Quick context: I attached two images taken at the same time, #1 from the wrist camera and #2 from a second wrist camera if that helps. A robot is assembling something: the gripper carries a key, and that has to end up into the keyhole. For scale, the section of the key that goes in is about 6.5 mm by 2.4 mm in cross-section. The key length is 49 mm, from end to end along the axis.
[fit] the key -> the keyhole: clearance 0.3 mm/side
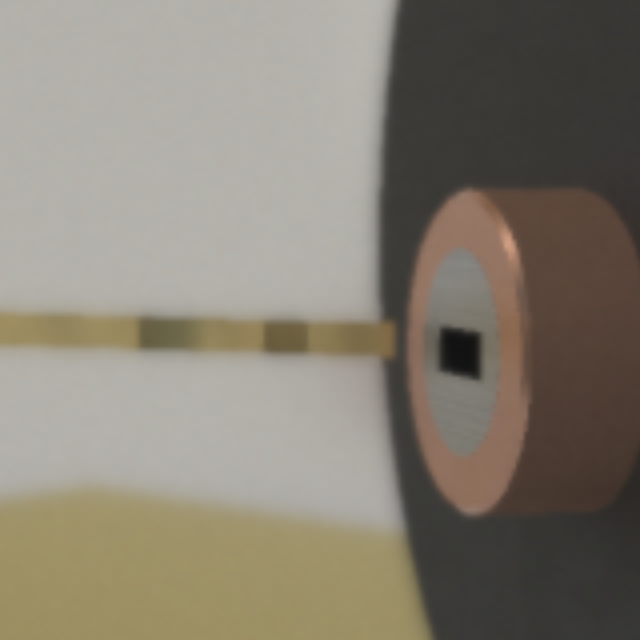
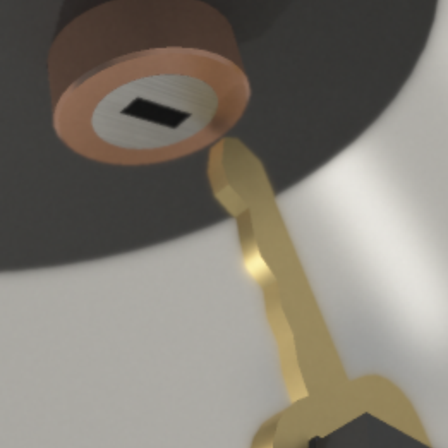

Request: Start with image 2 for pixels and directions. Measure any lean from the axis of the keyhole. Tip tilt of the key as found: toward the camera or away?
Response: As found, the tip is tilted 9.2° toward the camera.

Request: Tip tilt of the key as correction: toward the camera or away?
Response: As correction, the tip should be tilted 9.2° away from the camera.

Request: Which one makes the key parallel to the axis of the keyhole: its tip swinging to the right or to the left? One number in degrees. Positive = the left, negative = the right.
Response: -6.4

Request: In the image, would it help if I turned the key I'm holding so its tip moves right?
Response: Yes

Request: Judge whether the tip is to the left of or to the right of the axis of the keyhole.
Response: right

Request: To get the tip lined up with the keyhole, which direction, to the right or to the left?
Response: left

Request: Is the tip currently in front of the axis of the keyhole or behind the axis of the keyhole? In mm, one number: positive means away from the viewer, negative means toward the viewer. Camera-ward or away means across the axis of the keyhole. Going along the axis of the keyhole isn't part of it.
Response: 6.7

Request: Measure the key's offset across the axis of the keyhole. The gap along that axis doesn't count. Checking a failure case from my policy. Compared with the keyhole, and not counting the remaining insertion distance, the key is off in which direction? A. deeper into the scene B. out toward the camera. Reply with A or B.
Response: A
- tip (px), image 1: (391,339)
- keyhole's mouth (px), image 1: (460,352)
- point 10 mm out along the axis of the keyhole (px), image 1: (298,354)
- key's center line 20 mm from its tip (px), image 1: (83,331)
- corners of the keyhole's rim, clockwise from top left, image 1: (439,324), (482,331), (481,381), (439,371)
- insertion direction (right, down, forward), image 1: [0.99, -0.01, 0.15]
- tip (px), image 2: (223,143)
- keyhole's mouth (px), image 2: (156,113)
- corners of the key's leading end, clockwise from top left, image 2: (210,148), (224,137), (236,137), (223,149)
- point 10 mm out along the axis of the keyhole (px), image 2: (174,198)
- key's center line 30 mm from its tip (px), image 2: (331,419)
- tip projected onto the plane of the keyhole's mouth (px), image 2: (221,133)
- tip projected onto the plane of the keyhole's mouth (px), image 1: (410,339)

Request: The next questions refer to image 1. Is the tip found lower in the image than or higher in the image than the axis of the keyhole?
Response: higher

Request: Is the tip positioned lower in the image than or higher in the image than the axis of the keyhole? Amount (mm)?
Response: higher, 0.8 mm
